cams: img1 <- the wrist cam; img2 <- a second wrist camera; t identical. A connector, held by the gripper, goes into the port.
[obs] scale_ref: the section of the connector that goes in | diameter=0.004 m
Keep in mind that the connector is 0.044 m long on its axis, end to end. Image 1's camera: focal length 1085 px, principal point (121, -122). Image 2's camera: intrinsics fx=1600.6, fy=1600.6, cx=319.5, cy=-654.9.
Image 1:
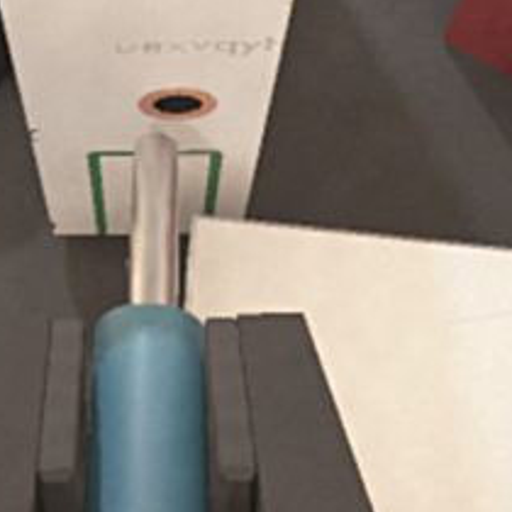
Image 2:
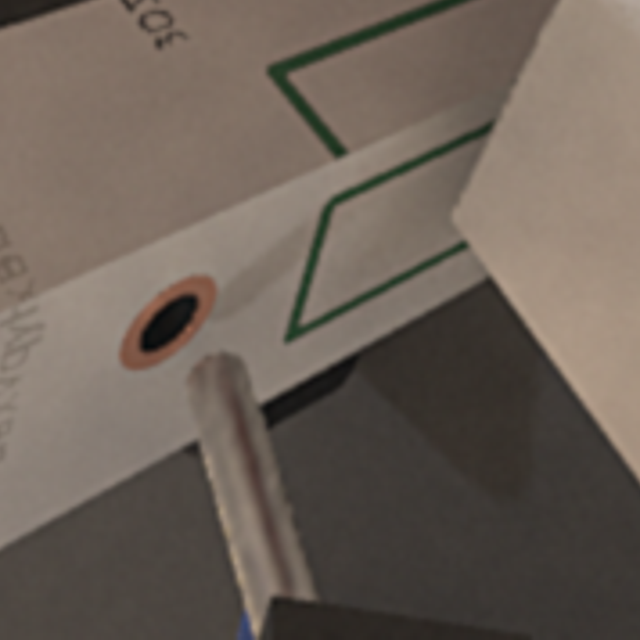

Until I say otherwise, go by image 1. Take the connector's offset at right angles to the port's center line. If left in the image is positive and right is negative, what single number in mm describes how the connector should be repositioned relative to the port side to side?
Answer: -2.0 mm
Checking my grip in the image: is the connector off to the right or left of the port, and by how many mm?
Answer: Left, 2.0 mm
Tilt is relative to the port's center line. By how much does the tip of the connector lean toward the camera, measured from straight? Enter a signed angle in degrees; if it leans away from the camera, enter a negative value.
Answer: -16°
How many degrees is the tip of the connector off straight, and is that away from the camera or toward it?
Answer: 16°, away from the camera
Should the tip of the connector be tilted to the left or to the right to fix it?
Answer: The tip should be tilted to the left.
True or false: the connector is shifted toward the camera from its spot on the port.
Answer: False
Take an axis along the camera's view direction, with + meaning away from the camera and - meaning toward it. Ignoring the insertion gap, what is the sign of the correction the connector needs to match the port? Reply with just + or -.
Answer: -
